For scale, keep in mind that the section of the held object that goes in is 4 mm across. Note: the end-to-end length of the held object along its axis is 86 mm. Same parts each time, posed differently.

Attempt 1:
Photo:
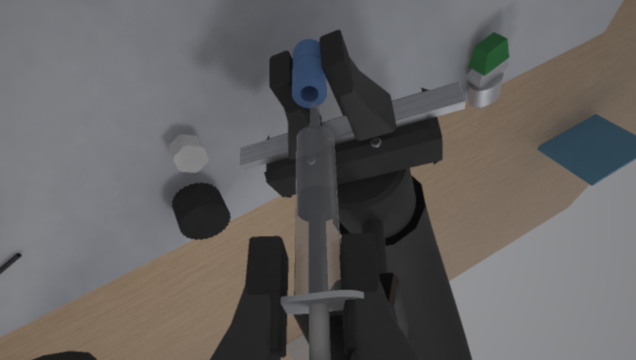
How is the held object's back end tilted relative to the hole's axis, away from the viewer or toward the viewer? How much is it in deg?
0°

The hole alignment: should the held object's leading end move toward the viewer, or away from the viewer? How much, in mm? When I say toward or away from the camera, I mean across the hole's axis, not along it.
1.4 mm away
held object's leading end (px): [314, 106]
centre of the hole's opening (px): [309, 94]
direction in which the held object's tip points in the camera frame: [-0.01, -0.88, 0.47]
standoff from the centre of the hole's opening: 8.2 mm

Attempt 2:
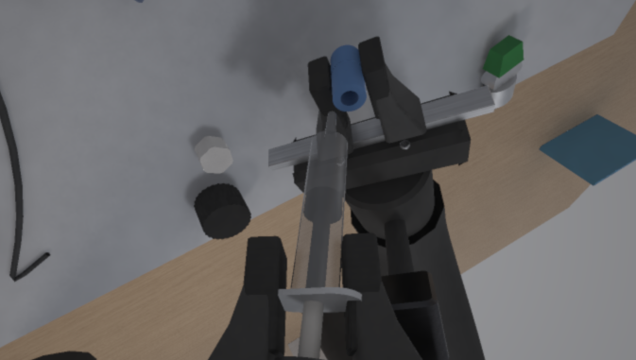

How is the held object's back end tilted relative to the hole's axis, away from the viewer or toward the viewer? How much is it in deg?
5° toward

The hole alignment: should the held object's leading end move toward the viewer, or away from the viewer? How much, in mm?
2.5 mm away
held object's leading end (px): [332, 114]
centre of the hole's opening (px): [349, 98]
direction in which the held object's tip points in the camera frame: [0.10, -0.85, 0.53]
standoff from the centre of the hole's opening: 10.4 mm

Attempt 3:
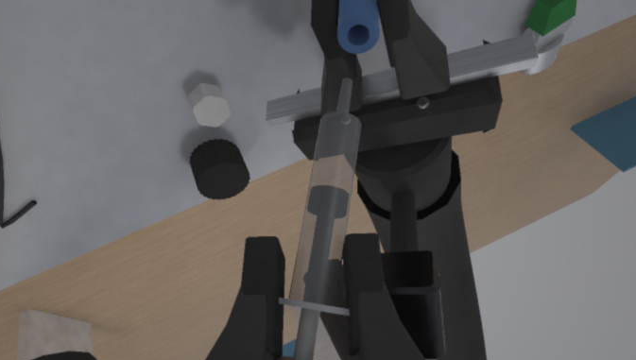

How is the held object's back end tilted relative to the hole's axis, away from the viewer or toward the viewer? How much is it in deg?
7° away

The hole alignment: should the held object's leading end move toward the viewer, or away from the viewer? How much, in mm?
6.2 mm toward
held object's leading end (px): [347, 81]
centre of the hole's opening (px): [358, 35]
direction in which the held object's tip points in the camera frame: [0.16, -0.95, 0.25]
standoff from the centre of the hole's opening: 12.7 mm

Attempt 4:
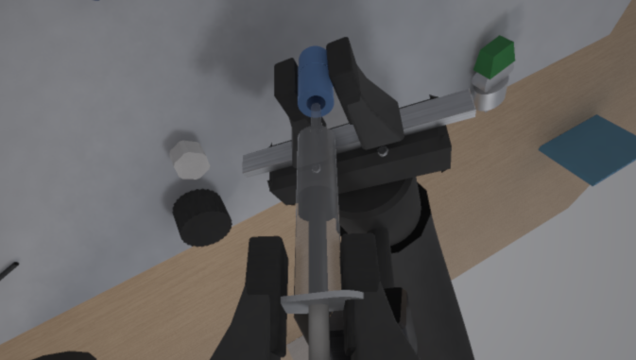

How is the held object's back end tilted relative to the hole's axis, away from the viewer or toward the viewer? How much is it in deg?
0°

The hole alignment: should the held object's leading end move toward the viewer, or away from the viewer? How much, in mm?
0.0 mm
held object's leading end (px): [316, 106]
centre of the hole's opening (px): [315, 103]
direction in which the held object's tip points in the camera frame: [-0.01, -0.88, 0.47]
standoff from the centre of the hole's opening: 1.5 mm

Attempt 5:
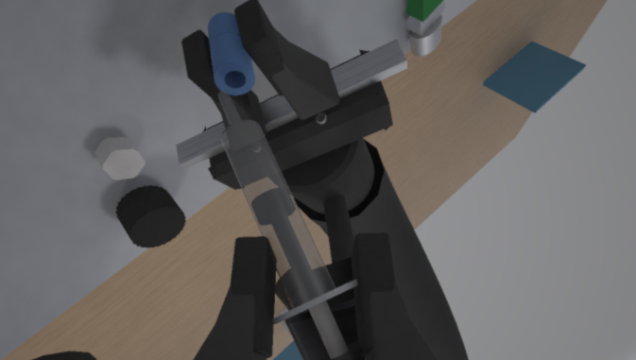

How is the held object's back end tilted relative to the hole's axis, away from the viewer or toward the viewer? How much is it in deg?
5° away

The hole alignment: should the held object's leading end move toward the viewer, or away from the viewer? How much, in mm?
0.1 mm away
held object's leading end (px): [223, 94]
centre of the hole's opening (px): [235, 79]
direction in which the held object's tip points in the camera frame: [-0.42, -0.88, 0.23]
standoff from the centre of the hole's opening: 6.0 mm

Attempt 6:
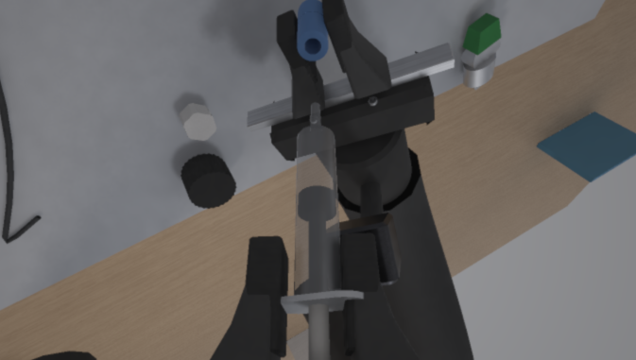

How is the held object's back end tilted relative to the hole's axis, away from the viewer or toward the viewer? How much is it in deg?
0°

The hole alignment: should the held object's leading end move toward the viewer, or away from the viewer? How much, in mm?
1.4 mm away
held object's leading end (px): [315, 106]
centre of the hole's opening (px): [312, 46]
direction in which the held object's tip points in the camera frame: [-0.01, -0.88, 0.47]
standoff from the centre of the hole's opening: 37.1 mm

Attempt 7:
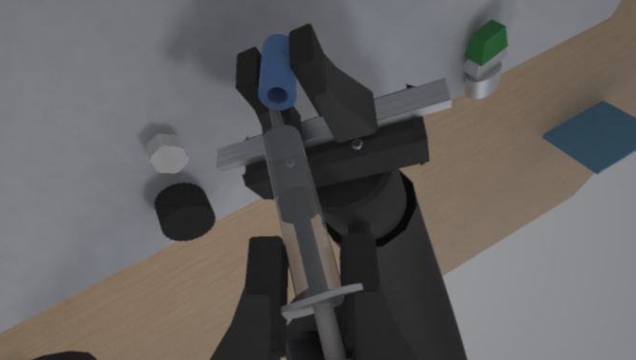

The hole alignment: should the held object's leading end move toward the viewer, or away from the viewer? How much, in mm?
3.0 mm toward
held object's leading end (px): [273, 105]
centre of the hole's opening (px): [277, 95]
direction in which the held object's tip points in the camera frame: [-0.23, -0.88, 0.42]
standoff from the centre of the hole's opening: 1.5 mm

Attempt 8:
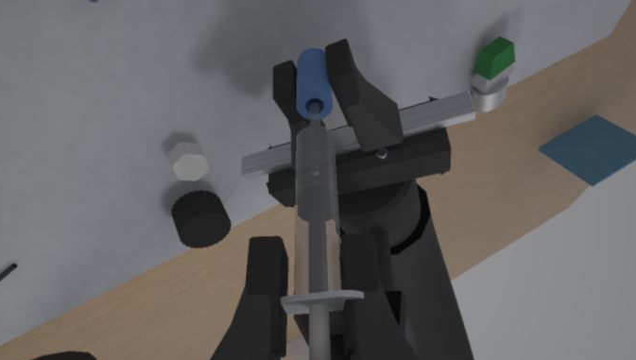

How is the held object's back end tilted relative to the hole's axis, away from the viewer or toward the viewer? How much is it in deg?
0°

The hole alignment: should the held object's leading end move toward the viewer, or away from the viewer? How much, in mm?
0.0 mm
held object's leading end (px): [314, 106]
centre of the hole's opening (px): [314, 106]
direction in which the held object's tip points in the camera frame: [-0.01, -0.88, 0.47]
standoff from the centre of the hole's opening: 0.2 mm
